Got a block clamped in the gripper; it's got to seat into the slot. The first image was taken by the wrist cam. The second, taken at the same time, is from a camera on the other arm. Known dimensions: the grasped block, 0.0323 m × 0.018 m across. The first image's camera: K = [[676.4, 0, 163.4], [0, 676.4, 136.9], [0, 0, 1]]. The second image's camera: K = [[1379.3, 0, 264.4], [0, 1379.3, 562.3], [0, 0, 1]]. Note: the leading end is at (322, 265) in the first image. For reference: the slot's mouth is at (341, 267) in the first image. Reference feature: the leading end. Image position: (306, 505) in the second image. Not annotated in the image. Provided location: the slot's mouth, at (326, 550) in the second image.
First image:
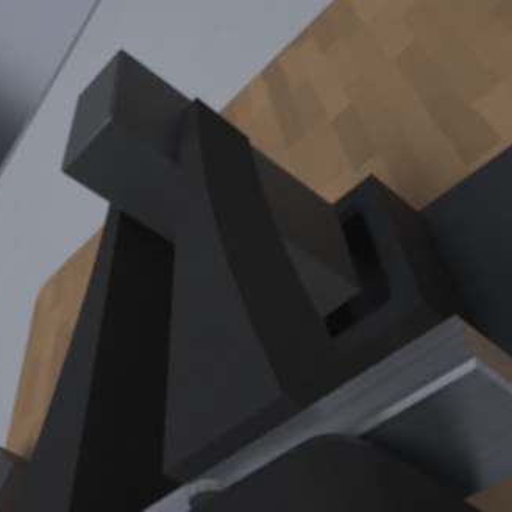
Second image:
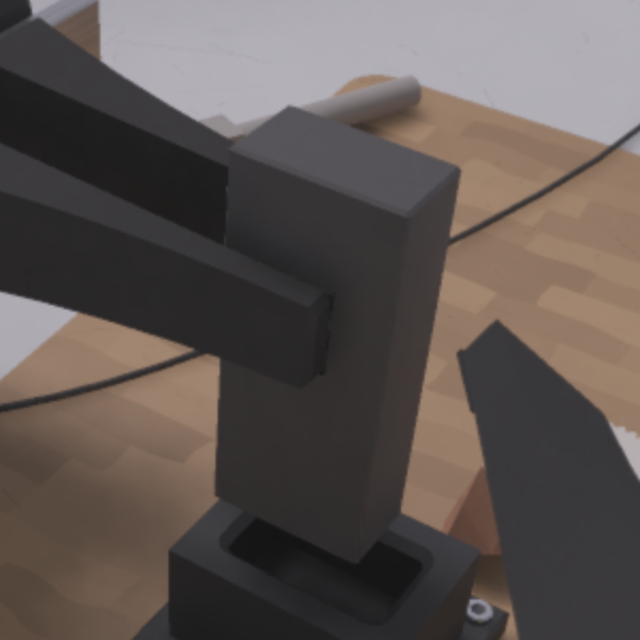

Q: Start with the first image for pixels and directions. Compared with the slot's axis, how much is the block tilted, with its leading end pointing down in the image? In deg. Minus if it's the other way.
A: -1.0
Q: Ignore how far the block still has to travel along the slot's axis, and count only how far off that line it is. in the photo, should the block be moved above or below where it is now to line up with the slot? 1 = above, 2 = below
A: 1
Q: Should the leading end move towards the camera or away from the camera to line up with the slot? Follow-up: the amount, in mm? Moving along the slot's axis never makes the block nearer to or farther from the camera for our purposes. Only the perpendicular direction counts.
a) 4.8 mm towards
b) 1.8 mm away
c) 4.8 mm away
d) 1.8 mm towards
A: c
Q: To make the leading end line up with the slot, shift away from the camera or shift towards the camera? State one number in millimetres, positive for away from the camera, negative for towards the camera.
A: 4.8
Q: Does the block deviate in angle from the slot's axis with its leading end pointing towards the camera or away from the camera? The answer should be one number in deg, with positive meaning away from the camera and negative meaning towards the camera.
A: -0.5
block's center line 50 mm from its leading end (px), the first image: (176, 164)
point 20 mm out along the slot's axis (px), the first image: (291, 230)
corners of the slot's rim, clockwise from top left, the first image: (304, 245), (356, 205), (387, 295), (325, 337)
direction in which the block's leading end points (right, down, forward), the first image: [0.77, 0.54, 0.34]
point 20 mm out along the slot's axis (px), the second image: (335, 476)
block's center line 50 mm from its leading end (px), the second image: (330, 289)
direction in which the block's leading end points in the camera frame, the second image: [-0.06, 0.70, 0.71]
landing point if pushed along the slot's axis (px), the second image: (303, 538)
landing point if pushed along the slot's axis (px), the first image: (345, 282)
